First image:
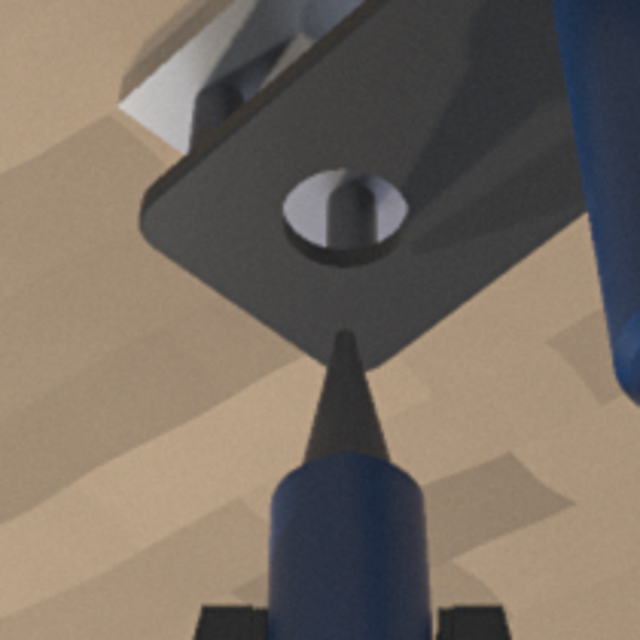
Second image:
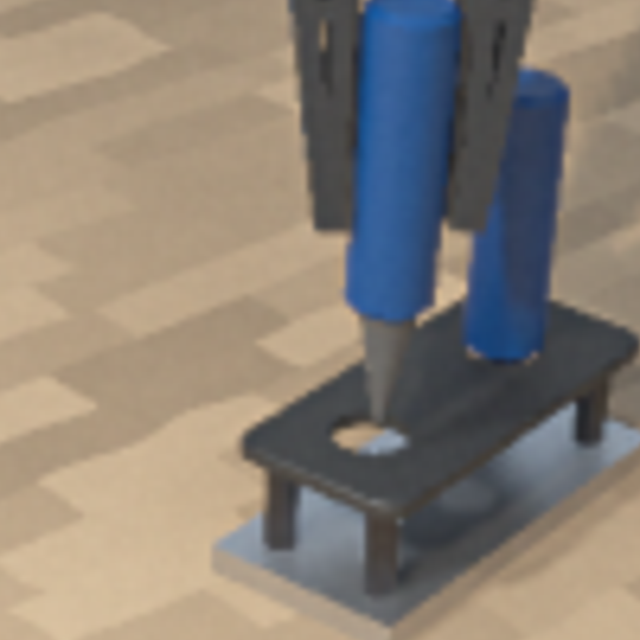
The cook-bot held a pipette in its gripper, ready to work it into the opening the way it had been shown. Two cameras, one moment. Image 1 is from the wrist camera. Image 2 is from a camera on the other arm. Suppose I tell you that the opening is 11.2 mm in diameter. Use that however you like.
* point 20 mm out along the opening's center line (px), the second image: [377, 303]
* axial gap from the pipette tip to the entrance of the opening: 7 mm
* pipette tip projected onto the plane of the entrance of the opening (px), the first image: [345, 284]
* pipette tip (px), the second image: [379, 419]
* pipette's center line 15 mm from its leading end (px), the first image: [347, 472]
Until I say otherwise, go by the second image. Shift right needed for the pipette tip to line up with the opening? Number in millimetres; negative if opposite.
-1
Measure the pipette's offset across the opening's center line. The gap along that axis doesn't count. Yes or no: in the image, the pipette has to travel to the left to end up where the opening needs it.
Yes
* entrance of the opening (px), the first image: [345, 219]
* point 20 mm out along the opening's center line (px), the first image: [344, 389]
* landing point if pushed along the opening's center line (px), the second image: [376, 460]
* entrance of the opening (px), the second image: [369, 432]
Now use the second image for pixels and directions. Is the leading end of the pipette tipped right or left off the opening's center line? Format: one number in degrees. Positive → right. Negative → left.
-1
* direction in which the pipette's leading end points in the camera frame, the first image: [-0.02, -0.51, 0.86]
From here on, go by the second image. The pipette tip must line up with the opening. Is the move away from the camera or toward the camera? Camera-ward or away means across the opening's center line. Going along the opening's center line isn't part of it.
away
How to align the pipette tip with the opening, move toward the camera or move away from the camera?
away
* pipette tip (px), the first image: [344, 336]
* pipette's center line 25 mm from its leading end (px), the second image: [393, 251]
